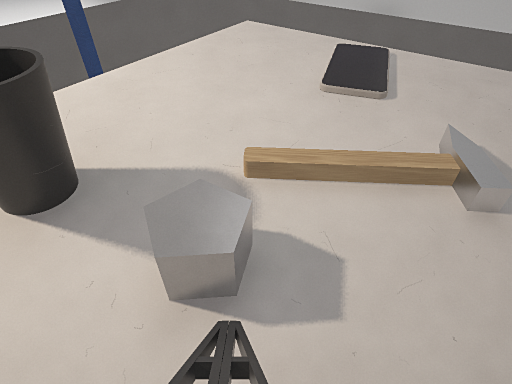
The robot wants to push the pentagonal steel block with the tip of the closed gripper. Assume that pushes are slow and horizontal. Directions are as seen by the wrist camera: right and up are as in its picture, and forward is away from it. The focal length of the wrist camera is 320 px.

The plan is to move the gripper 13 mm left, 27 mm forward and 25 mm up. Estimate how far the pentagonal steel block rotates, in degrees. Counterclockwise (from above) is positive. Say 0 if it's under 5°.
0

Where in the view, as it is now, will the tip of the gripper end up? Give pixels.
(206, 249)

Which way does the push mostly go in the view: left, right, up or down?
up

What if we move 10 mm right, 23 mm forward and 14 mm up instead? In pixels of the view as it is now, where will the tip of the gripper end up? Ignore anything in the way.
(254, 273)

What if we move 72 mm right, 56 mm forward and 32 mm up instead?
(365, 227)
